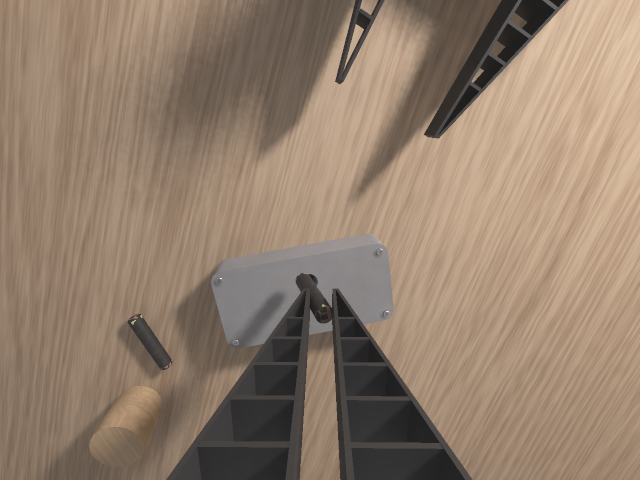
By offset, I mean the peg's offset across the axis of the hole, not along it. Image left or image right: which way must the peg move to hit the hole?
Image right
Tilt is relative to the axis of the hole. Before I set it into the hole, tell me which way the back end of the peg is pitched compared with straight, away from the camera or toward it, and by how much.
Away from the camera by 2.2°
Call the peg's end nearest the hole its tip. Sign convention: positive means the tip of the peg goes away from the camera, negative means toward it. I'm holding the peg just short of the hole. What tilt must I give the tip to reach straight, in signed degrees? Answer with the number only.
2.2
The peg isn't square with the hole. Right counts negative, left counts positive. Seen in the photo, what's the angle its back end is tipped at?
-11.2°
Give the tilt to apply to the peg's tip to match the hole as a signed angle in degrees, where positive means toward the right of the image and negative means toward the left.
+11.2°
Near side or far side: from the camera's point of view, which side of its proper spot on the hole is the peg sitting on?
Near side
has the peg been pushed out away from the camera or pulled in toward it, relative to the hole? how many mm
pulled in toward the camera, 8 mm
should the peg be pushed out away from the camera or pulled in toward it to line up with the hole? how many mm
pushed out away from the camera, 8 mm
